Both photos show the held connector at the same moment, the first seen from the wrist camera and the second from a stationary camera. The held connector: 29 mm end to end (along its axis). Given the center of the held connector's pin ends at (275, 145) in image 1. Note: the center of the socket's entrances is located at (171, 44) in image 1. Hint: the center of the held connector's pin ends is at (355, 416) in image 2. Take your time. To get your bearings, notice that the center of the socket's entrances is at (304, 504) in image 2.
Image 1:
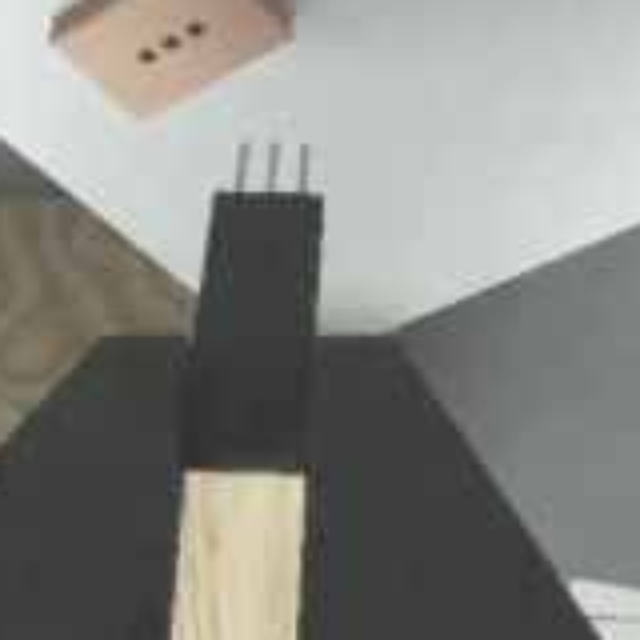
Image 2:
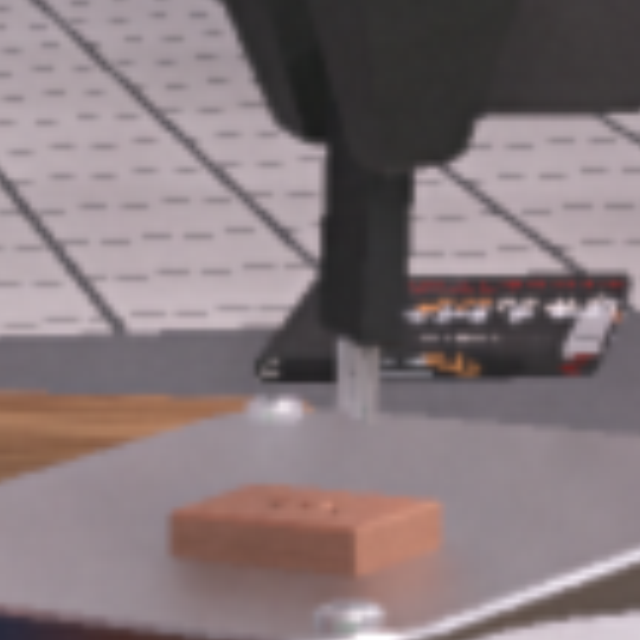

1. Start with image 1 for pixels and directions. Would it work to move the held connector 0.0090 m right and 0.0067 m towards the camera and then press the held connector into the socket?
No. That move goes the wrong way. Swing the held connector's rear end 4° right and 3° towards the camera, pivoting on its tip. Turn it 33° counterclockwise, as seen from its rear end. Move the held connector 0.0090 m left and 0.0067 m towards the camera. Then guide it straight in.
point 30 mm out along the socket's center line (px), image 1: (140, 352)
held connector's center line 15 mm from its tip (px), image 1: (260, 295)
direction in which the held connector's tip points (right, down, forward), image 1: [0.03, -0.71, 0.70]
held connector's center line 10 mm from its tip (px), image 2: (362, 286)
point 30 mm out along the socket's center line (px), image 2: (297, 100)
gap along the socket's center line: 0.0045 m
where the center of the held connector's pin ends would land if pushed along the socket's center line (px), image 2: (356, 474)
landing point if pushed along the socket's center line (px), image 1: (275, 108)
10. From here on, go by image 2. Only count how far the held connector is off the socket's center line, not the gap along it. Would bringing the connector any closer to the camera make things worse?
No
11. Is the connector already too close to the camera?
No
